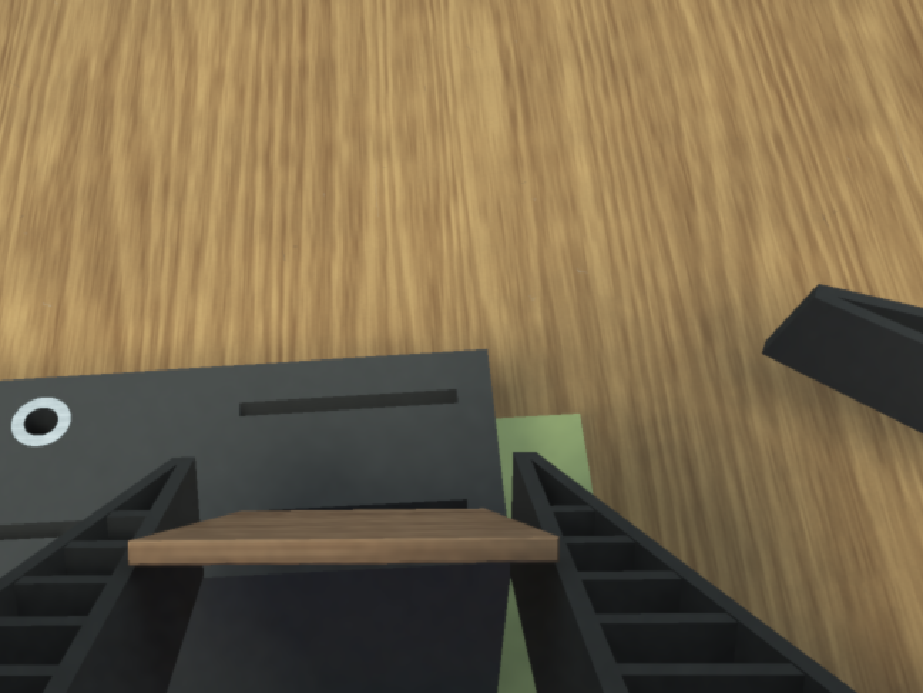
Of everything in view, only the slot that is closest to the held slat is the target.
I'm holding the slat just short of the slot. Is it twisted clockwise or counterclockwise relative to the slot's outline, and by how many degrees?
Clockwise, 2 degrees.
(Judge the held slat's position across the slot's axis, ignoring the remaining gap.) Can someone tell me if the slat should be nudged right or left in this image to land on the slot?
It should be nudged left.
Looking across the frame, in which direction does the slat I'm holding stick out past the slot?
To the right.
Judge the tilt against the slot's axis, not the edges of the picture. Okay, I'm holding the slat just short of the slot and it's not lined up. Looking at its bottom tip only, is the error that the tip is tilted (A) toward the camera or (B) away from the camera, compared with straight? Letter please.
B
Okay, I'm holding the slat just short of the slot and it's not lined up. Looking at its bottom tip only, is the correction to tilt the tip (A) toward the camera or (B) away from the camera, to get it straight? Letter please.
A
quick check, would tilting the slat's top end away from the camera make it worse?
no
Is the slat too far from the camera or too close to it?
Too close to the camera, by 8.0 mm.
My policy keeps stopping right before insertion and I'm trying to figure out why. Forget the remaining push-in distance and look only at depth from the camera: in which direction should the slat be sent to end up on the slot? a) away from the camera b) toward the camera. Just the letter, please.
a
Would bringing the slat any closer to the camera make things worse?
Yes
